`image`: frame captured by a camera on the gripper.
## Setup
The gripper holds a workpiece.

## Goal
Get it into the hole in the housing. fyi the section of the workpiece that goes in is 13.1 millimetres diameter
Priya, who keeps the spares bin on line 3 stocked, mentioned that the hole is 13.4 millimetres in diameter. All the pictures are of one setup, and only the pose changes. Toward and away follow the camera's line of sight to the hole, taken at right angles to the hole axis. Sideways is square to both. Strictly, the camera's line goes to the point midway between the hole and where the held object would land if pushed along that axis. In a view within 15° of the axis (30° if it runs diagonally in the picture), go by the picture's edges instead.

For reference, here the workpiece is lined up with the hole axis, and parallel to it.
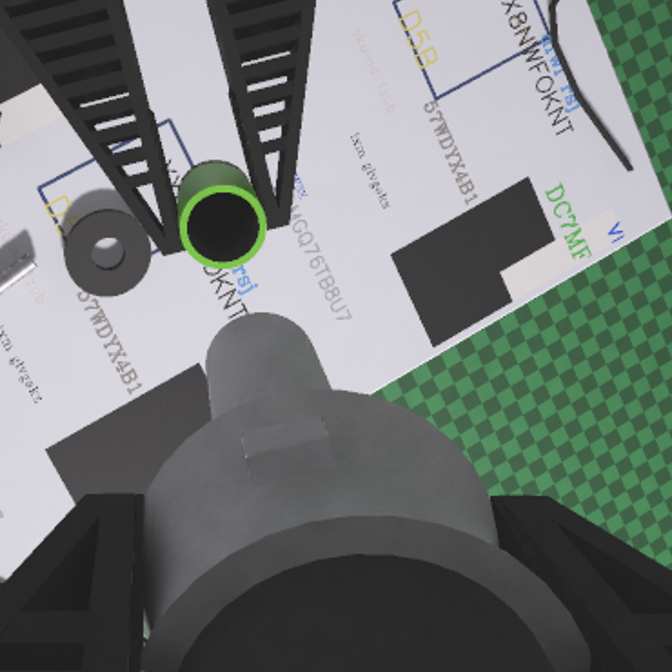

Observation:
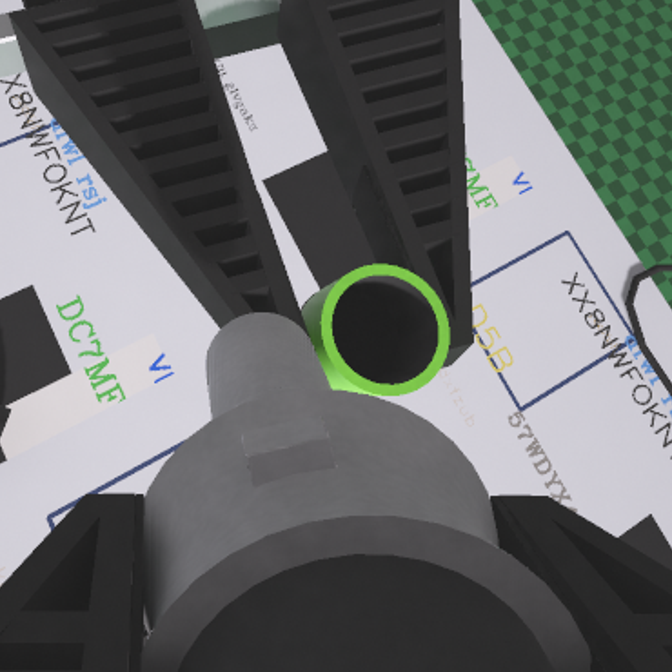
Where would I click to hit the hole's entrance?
(385, 328)

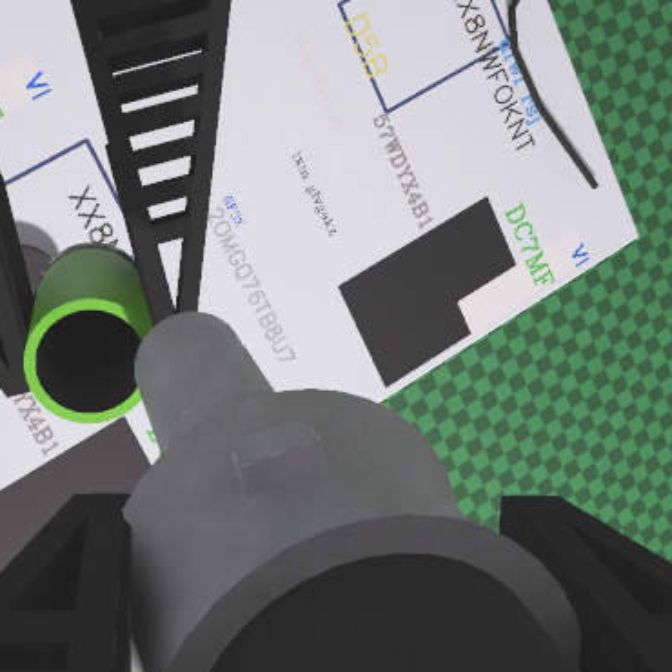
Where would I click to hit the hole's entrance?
(90, 362)

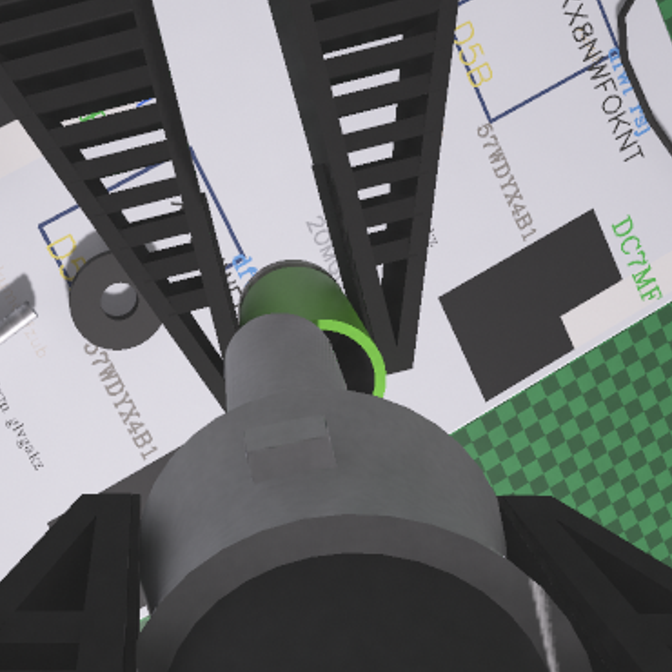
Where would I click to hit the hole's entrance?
(320, 381)

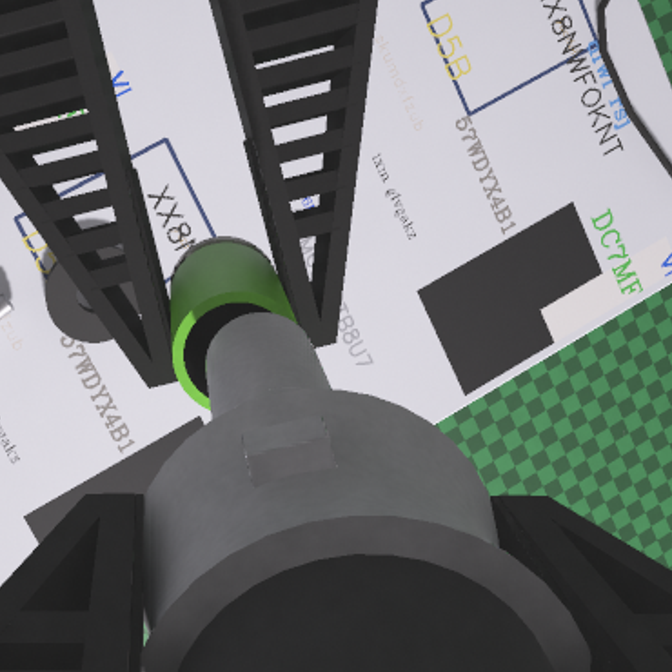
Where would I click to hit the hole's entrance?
(238, 354)

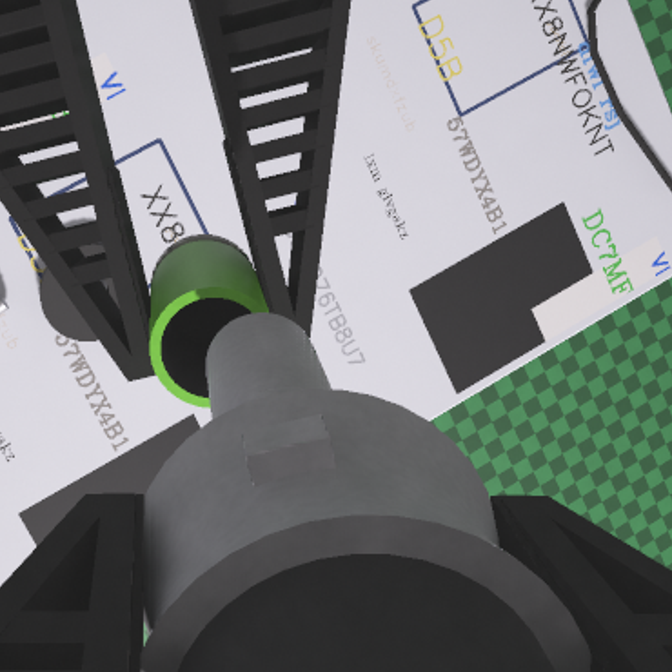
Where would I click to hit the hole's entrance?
(213, 348)

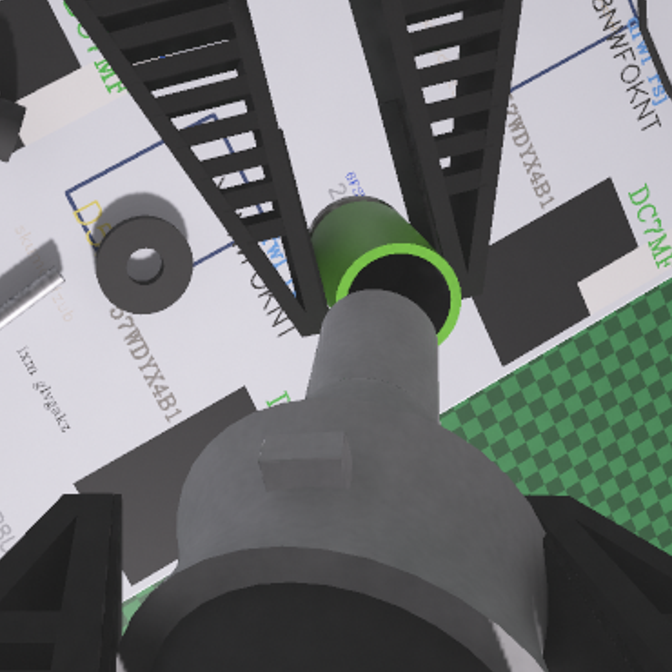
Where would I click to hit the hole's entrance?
(398, 303)

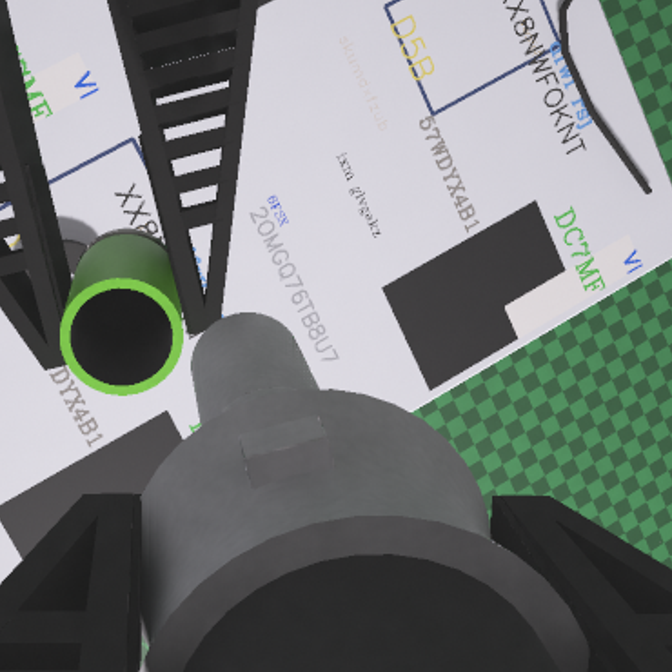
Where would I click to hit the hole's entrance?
(121, 337)
